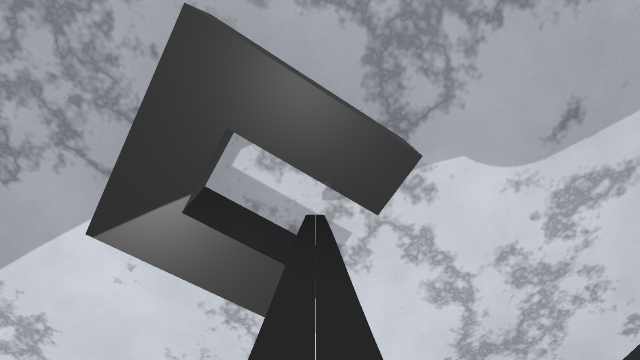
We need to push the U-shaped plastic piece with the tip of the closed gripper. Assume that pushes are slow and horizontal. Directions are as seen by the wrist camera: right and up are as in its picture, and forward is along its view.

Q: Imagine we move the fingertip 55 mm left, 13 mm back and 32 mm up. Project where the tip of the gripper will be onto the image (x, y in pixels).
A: [180, 143]

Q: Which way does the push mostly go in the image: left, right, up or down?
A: left

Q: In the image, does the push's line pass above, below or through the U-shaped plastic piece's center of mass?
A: Through it

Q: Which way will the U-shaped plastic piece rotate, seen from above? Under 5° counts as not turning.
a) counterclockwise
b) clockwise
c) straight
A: c

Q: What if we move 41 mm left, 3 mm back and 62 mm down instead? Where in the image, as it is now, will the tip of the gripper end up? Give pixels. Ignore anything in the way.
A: [221, 359]

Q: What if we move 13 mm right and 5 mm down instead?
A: [344, 228]

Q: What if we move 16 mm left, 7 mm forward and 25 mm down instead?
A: [280, 269]

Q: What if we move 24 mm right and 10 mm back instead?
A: [371, 220]

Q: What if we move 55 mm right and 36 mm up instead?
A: [438, 138]
